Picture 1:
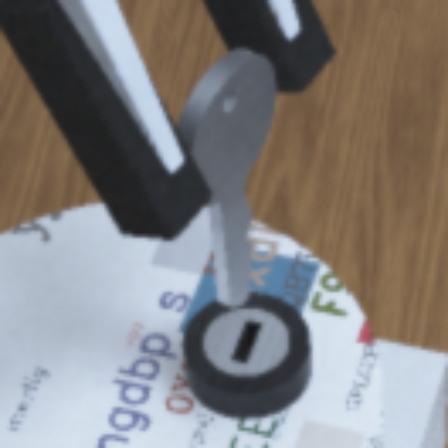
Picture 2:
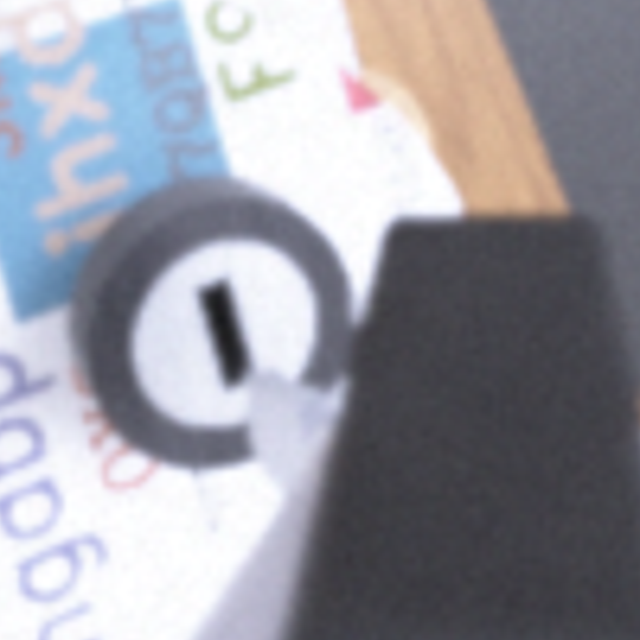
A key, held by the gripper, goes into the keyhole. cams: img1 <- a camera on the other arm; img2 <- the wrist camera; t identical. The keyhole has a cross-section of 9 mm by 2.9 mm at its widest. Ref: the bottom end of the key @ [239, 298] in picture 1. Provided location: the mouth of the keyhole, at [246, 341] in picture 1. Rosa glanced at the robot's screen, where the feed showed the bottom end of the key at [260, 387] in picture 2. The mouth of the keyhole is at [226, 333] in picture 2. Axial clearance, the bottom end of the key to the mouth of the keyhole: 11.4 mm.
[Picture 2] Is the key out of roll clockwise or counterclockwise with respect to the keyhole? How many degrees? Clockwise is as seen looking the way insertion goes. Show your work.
Across its tip, its midline runs from [244, 389] to [276, 384]
Matched to the keyhole, that would run from [245, 394] to [275, 380]
So it's rolled about 16° clockwise
Answer: 16° clockwise
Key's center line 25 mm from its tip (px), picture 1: [230, 195]
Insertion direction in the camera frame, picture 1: [0.02, 0.60, 0.80]
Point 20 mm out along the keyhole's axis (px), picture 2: [306, 427]
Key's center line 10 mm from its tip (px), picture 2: [303, 439]
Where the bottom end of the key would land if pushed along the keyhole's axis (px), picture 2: [218, 336]
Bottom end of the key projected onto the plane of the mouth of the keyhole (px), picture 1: [243, 341]
